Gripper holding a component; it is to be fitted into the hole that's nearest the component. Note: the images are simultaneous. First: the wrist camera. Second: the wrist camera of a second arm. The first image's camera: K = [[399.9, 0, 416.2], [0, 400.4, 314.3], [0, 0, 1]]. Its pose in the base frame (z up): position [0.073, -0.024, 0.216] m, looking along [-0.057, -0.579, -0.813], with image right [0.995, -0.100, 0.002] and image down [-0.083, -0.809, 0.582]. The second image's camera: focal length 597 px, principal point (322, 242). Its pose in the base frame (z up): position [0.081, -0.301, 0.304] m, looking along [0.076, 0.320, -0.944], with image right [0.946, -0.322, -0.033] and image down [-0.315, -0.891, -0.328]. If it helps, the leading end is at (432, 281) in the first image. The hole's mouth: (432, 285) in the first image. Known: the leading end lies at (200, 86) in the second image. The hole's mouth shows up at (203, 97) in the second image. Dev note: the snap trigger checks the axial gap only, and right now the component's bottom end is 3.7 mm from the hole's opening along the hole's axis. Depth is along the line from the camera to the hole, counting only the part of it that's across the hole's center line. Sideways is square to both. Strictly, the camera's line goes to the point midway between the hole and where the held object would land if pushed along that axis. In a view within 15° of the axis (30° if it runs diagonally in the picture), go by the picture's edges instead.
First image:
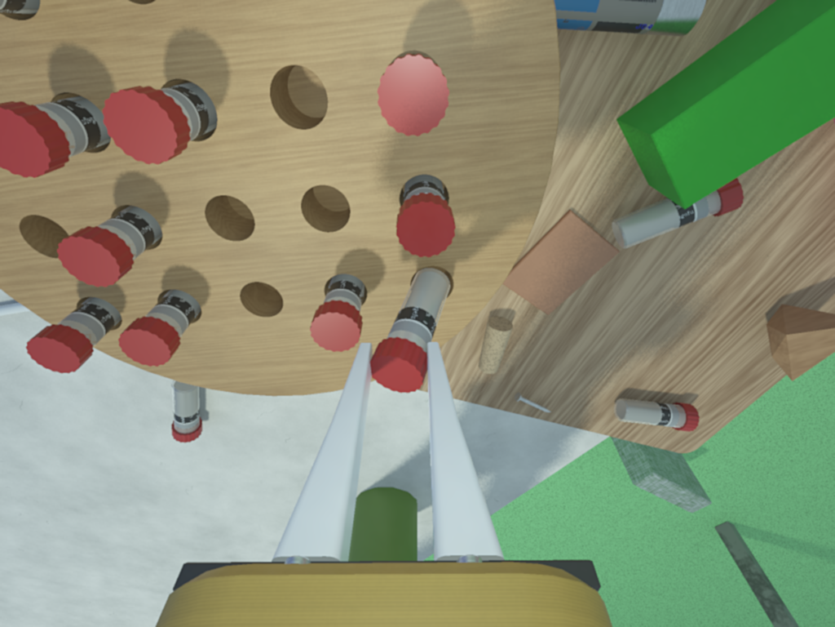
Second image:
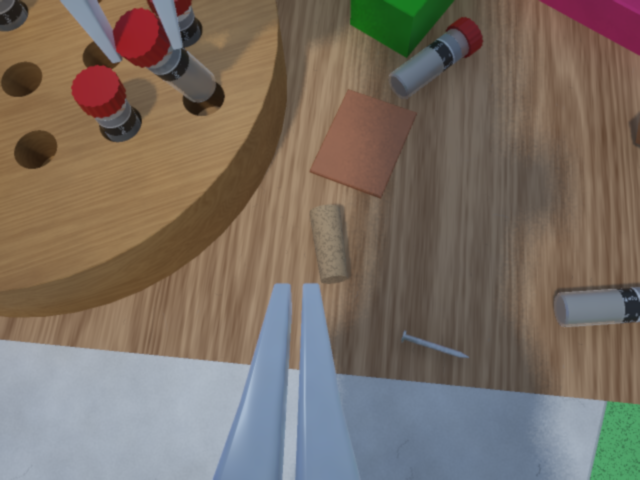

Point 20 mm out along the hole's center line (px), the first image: (433, 308)
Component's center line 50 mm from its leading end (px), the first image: (400, 361)
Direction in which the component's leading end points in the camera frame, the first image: [0.27, -0.67, 0.70]
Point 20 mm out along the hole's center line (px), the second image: (194, 73)
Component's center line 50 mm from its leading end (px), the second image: (144, 40)
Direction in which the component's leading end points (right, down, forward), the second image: [0.27, 0.12, 0.96]
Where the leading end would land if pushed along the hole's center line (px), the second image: (202, 90)
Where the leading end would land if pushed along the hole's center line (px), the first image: (432, 277)
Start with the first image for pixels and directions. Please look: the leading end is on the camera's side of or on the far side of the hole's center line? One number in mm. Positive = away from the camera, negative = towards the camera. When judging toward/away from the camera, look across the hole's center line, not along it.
-4.1
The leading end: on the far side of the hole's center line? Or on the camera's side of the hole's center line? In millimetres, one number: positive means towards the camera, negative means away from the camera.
+4.1
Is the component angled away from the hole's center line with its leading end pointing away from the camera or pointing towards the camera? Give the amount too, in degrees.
Towards, 7°
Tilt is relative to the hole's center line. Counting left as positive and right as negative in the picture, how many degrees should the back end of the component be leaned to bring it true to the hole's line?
-16°
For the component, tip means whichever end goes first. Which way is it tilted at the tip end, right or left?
right
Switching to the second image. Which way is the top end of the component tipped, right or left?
It's tipped left.
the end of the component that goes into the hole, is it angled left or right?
right
